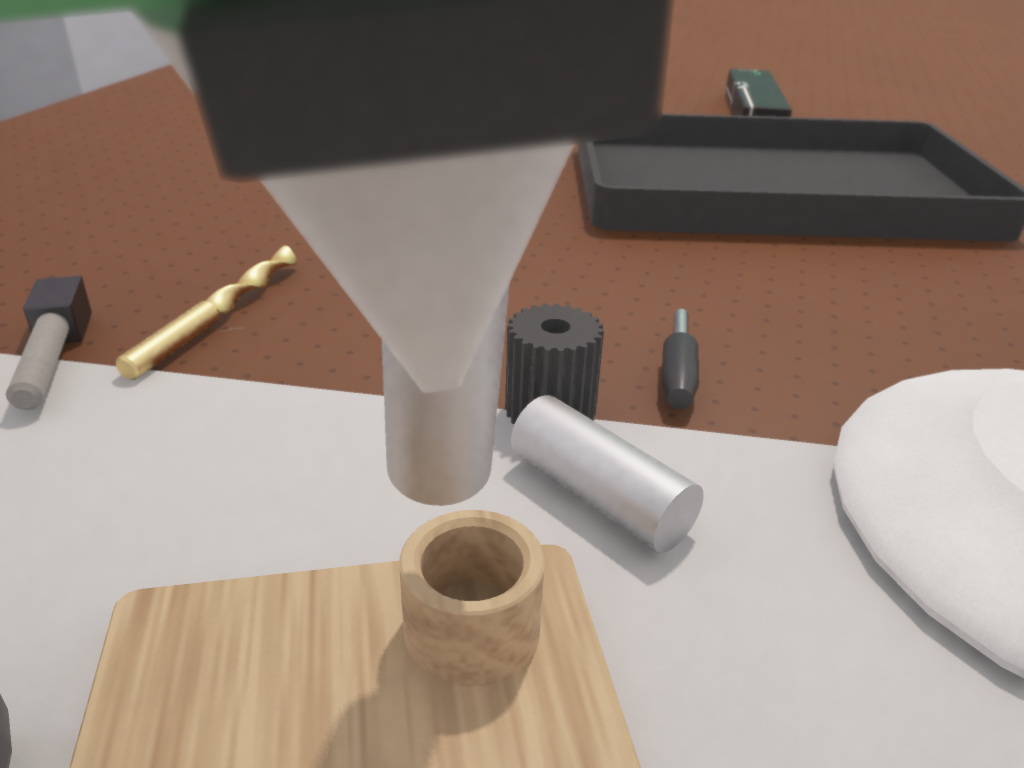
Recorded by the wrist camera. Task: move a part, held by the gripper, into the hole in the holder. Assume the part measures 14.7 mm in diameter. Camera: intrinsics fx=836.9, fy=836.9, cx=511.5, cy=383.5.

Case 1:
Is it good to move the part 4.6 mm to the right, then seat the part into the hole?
No. Swing the part's rear end 2 degrees to the left and 11 degrees away from the viewer, pivoting on its bottom. Then make that move, and push it straight in.
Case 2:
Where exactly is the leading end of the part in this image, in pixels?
(439, 464)
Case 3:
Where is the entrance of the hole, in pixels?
(472, 556)
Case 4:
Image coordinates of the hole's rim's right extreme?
(523, 555)
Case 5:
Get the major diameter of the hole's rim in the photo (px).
103 px
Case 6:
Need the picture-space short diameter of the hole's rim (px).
75 px
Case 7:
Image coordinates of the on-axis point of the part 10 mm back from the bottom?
(440, 414)
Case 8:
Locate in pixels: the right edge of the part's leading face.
(491, 464)
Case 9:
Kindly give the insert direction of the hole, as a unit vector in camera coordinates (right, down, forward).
[-0.03, 0.84, 0.55]
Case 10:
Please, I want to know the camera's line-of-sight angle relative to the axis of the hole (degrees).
45 degrees
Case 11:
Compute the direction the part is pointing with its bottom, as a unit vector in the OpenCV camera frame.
[-0.08, 0.72, 0.69]
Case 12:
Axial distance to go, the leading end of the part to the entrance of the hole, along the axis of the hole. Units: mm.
18.3 mm
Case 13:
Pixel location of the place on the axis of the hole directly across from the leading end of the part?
(472, 462)
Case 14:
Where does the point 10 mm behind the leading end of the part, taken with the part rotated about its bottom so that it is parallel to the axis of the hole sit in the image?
(437, 405)
